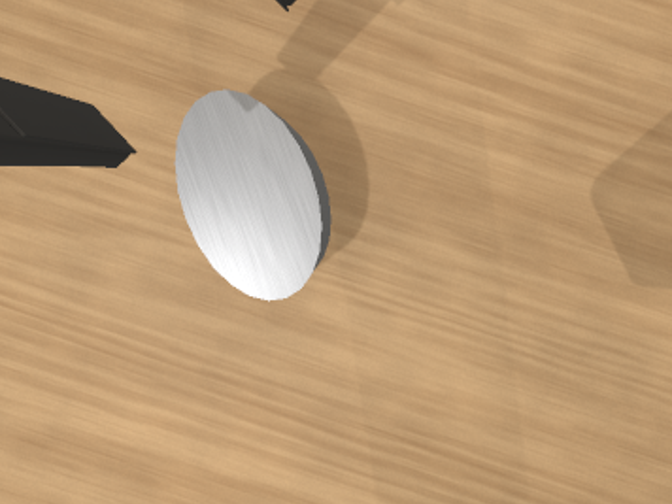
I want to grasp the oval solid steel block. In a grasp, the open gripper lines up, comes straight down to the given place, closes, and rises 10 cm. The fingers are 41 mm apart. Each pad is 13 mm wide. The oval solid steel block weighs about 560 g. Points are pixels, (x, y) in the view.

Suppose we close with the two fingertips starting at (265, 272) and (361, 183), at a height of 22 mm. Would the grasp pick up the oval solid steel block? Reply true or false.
false
